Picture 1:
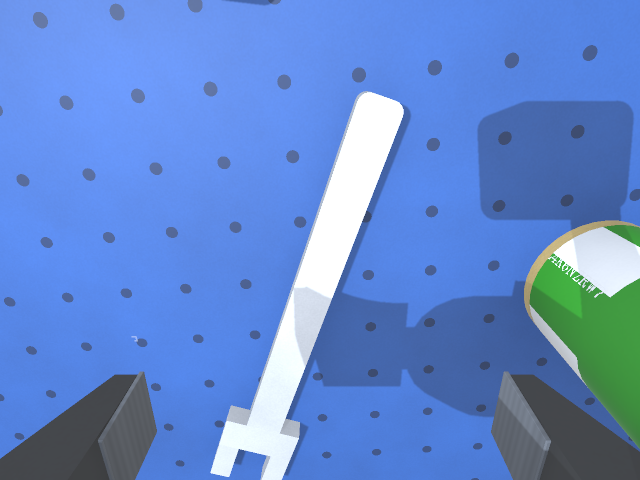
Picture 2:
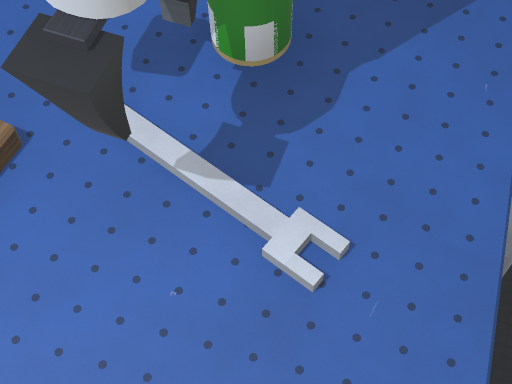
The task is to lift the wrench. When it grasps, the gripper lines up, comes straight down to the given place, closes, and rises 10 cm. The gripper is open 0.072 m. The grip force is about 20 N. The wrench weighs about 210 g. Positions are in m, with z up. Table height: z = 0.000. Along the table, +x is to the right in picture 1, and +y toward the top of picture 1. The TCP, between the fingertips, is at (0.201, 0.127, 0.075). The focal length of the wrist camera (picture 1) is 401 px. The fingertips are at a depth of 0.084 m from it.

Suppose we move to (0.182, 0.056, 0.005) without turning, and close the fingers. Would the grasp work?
Yes.

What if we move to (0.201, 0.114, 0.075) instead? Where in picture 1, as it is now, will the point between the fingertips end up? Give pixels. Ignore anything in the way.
(323, 446)

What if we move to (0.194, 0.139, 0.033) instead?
(302, 261)
